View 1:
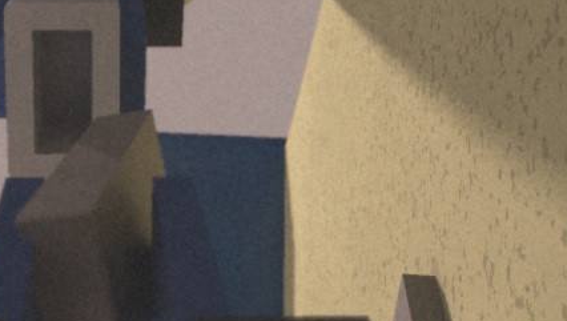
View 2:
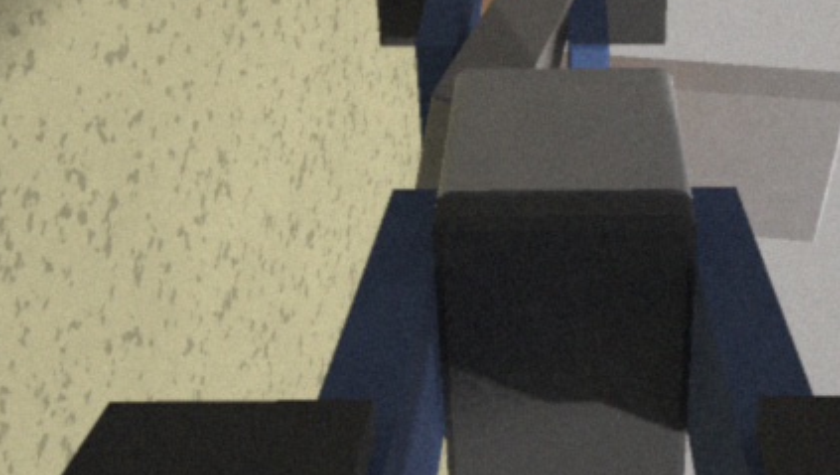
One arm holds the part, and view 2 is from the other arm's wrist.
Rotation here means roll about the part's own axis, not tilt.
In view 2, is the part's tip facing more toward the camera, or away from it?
Toward
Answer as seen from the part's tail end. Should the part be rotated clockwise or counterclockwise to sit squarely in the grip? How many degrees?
Clockwise, 12°
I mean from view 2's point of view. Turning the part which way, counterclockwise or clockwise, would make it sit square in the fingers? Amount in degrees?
Counterclockwise, 12°
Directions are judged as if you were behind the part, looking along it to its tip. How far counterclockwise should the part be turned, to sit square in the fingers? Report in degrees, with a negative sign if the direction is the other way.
-12
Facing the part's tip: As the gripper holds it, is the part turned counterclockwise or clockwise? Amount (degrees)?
Clockwise, 12°
